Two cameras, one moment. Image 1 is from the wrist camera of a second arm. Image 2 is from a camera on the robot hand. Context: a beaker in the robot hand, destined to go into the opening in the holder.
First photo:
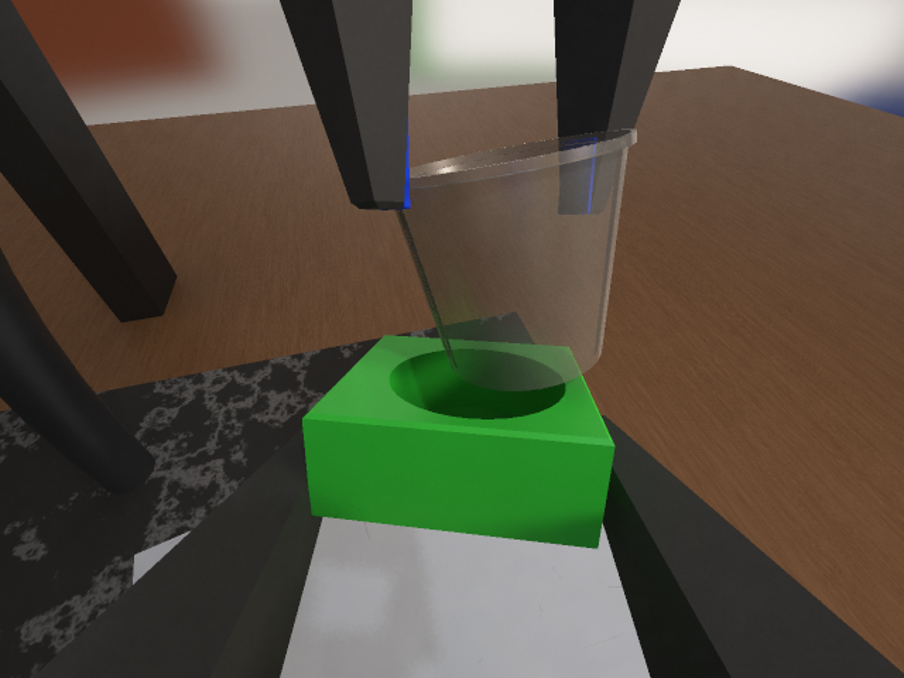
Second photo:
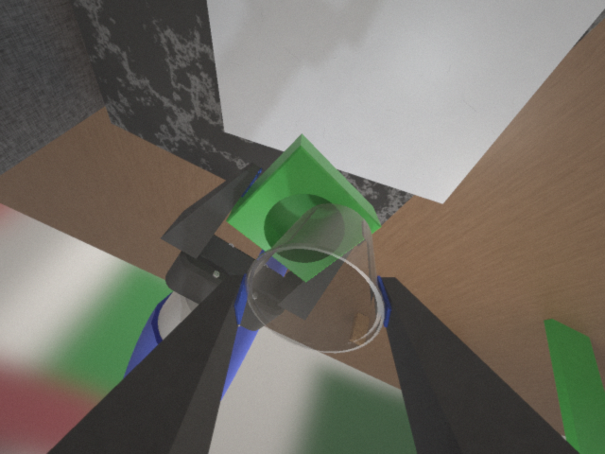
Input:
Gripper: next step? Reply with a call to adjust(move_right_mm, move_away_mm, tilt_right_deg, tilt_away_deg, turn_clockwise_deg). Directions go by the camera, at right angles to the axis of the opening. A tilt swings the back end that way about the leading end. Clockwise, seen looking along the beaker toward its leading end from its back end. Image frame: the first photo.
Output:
adjust(-12.1, -10.7, 10, 11, 0)
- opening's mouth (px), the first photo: (476, 377)
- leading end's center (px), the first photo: (522, 348)
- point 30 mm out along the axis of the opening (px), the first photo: (481, 264)
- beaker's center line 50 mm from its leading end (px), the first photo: (501, 160)
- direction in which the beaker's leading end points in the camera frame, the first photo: [0.18, 0.88, 0.44]
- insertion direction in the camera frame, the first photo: [-0.03, 0.95, 0.30]
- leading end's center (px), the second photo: (333, 238)
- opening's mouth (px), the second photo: (304, 230)
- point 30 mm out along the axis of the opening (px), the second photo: (303, 263)
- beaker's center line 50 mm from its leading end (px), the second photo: (310, 303)
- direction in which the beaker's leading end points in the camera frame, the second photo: [0.27, -0.50, 0.82]
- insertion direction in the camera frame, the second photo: [0.02, -0.52, 0.86]
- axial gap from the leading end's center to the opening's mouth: 6 mm
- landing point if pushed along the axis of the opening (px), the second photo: (332, 232)
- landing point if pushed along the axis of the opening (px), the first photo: (521, 366)
